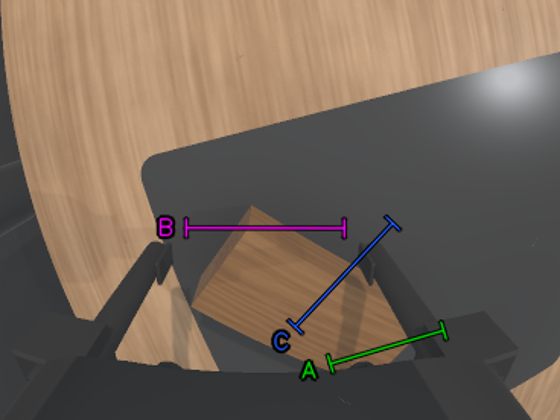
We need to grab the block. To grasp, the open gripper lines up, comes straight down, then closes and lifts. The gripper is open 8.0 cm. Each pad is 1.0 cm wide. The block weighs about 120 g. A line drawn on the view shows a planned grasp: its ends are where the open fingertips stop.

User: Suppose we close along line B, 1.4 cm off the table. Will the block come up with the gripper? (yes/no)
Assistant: no
